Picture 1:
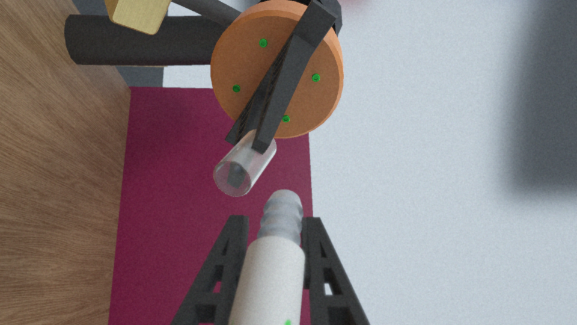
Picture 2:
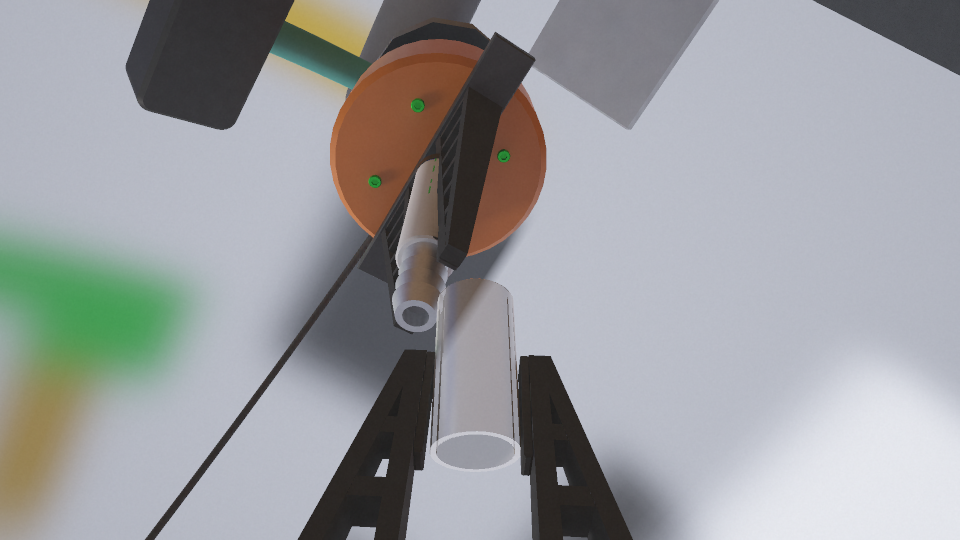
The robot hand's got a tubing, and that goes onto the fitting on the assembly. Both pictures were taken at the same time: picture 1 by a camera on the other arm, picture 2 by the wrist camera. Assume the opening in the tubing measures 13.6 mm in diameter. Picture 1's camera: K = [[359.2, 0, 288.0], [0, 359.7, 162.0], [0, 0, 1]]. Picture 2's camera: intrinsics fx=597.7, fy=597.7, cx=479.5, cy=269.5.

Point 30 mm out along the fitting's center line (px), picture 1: (293, 152)
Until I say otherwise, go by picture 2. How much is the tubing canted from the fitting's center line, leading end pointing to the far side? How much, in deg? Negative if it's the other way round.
-11.6
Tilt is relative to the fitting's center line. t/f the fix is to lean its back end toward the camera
true
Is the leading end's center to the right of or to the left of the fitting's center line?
Right
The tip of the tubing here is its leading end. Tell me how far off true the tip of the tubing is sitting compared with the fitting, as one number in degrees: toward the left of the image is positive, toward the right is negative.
3.4°
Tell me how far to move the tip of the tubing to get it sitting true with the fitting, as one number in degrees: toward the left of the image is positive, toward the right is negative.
-3.4°
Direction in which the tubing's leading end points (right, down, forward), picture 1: [-0.25, 0.44, -0.86]
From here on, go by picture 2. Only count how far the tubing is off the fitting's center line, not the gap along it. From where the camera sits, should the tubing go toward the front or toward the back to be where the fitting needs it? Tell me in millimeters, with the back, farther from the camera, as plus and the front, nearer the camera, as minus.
+18.2 mm
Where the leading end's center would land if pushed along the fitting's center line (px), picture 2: (477, 263)
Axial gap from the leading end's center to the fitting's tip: 14.1 mm
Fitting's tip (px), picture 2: (415, 316)
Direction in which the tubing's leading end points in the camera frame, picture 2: [0.00, -0.74, 0.67]
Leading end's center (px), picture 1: (232, 179)
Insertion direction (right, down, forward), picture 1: [-0.11, 0.58, -0.81]
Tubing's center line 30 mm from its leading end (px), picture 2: (475, 435)
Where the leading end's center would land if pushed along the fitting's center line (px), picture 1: (222, 204)
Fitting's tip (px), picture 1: (285, 201)
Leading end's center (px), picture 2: (475, 302)
